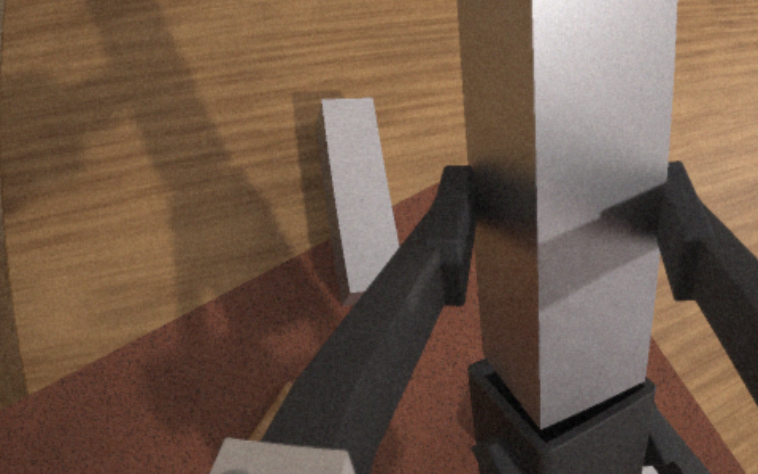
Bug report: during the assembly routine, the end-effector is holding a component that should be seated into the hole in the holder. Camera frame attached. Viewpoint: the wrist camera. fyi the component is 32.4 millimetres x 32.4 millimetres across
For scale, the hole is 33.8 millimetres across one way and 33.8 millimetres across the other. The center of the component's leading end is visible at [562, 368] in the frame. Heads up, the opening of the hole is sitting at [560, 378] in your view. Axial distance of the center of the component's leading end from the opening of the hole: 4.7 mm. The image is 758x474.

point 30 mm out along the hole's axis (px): [561, 295]
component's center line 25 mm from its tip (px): [563, 297]
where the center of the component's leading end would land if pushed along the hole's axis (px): [561, 379]
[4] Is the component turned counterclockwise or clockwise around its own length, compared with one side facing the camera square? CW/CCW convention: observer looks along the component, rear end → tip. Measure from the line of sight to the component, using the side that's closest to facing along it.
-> counterclockwise
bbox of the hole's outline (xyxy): [477, 324, 645, 443]
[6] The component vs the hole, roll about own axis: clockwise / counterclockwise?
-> clockwise
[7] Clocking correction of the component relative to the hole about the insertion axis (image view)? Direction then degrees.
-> CCW 5 deg
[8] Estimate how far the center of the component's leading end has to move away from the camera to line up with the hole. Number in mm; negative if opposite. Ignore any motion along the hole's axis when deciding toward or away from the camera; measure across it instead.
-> 0.5
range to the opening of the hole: 18.3 cm
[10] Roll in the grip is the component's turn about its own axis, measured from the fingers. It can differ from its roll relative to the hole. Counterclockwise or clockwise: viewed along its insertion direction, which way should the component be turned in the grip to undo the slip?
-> It should be turned clockwise in the grip.
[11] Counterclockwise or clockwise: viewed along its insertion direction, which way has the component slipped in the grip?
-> It has slipped counterclockwise in the grip.
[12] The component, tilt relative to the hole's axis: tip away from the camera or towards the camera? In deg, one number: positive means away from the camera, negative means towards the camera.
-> 0
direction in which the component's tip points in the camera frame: [0.04, 0.91, 0.42]
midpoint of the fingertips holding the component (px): [563, 193]
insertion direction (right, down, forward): [0.03, 0.91, 0.42]
